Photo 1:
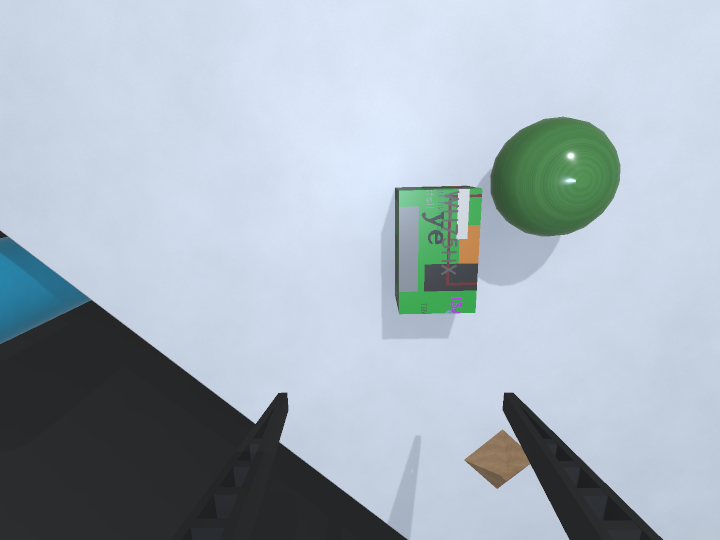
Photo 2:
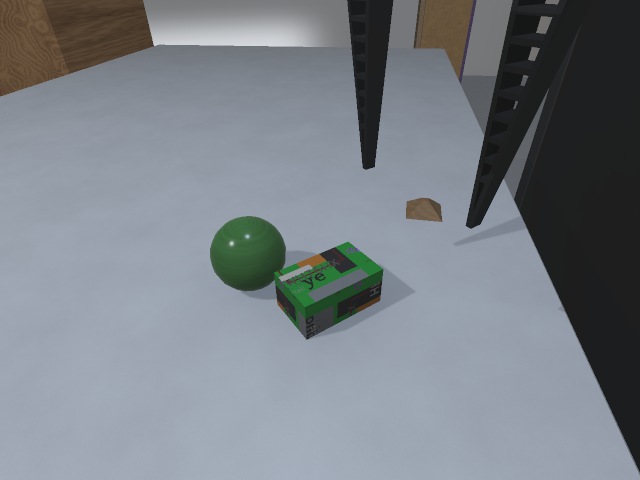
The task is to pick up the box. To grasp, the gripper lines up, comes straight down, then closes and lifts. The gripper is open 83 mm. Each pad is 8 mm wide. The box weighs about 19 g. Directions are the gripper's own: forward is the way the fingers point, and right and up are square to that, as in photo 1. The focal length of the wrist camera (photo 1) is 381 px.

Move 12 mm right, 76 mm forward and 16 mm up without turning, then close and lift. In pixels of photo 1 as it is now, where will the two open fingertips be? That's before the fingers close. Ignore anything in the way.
(333, 297) and (479, 296)

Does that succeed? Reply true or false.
true

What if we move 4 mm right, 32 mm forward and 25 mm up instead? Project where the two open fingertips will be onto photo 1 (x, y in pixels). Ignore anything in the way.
(307, 310) and (492, 309)

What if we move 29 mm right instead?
(363, 401) and (580, 401)
